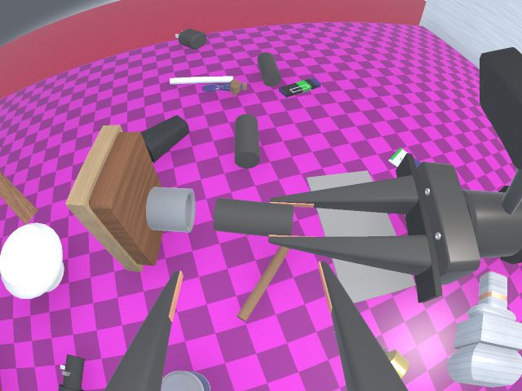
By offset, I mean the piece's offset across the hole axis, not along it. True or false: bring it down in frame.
False

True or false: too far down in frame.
True

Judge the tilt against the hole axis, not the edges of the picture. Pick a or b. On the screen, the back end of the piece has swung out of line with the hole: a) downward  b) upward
a

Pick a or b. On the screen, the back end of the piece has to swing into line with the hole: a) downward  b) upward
b
